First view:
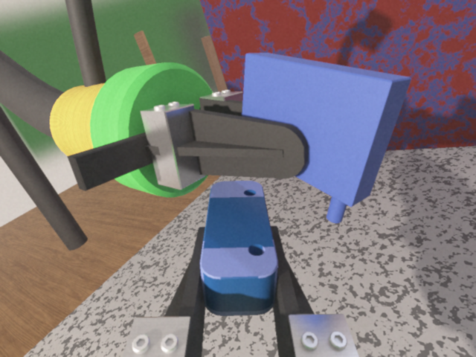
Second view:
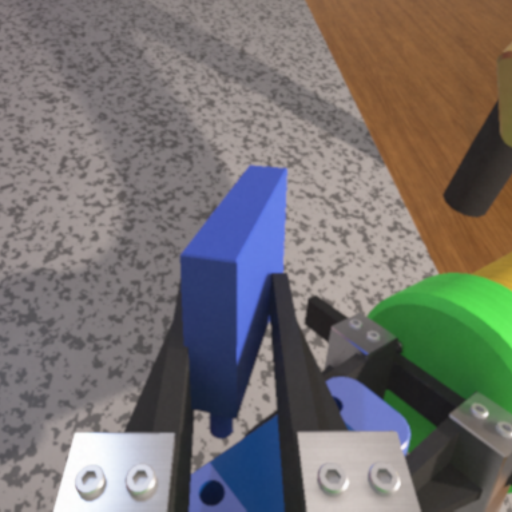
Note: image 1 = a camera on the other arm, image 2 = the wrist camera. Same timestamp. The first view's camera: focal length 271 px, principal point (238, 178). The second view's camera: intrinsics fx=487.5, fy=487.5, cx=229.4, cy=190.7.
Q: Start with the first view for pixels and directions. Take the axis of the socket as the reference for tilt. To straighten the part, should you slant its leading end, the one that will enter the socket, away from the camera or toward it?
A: toward
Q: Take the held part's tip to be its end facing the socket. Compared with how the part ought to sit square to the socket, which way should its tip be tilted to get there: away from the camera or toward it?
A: Toward it
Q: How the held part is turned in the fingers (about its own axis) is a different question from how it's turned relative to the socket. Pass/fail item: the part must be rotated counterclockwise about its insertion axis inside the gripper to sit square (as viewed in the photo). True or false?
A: True
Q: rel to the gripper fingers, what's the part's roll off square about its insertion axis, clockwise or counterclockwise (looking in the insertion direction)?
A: clockwise
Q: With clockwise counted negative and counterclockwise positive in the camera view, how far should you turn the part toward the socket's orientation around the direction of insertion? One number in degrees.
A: -37°
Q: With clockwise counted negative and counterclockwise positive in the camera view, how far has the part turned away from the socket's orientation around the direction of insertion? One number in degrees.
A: +37°
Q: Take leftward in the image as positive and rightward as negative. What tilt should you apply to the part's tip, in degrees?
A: -4°
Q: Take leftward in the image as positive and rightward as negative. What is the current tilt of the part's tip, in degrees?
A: 4°
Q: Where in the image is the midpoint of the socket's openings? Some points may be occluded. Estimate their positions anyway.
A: (252, 216)
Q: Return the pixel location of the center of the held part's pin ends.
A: (291, 193)
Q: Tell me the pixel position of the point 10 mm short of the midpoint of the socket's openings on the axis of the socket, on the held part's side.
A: (252, 198)
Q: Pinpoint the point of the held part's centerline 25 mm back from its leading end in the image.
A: (300, 139)
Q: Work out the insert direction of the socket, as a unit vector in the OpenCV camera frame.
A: [0.01, 0.89, 0.46]
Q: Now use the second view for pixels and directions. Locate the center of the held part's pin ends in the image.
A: (243, 370)
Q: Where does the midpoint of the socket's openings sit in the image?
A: (277, 444)
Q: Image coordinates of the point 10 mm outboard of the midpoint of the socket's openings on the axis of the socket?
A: (278, 419)
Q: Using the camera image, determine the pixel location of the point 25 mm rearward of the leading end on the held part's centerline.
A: (243, 297)
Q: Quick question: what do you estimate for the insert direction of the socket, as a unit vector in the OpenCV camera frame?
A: [0.01, 0.90, 0.44]
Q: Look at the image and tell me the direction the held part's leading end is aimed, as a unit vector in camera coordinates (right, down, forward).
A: [0.00, 0.93, 0.36]
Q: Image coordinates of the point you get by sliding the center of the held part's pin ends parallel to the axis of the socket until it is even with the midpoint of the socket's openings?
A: (242, 402)
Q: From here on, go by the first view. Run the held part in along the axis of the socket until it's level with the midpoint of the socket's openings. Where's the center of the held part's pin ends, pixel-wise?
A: (288, 217)
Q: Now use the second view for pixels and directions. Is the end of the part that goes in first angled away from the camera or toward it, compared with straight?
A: toward
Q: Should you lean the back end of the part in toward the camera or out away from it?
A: toward
